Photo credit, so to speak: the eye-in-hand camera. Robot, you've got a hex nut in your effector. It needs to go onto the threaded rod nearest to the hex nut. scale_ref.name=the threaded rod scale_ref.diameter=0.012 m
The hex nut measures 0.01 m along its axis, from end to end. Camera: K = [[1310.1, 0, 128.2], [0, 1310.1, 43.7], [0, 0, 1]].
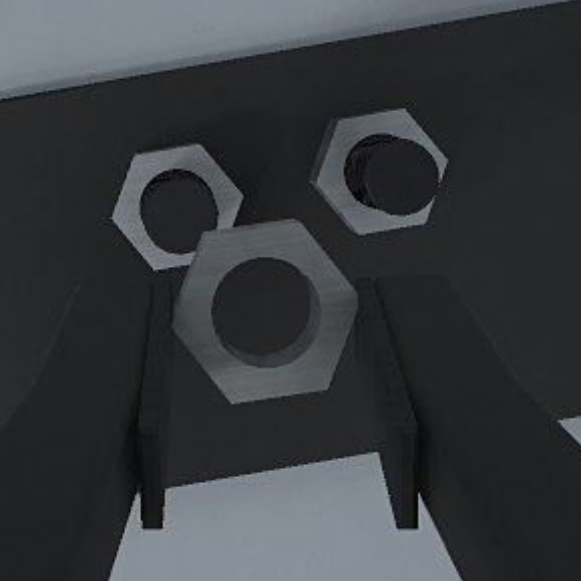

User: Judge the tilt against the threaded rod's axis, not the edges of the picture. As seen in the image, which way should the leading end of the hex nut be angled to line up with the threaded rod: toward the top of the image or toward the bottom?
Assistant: top
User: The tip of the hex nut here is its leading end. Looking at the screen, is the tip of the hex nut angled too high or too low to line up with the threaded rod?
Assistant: Too low
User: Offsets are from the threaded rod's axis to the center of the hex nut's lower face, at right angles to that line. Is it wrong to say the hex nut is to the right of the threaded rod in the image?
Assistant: No
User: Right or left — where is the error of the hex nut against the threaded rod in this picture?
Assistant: Right
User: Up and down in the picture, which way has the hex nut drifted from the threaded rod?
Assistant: Down
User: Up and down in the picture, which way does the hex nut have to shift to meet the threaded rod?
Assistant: Up
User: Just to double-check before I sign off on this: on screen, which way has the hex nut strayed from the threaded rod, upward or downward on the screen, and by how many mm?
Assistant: Downward, 7.1 mm
